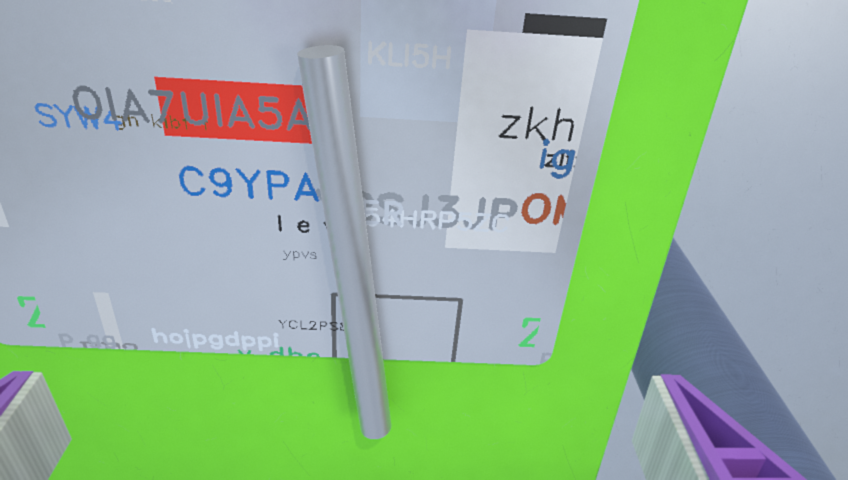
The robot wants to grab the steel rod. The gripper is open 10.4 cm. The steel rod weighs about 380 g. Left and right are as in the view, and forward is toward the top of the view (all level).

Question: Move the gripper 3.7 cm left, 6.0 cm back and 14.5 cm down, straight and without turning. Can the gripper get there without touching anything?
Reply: Yes.
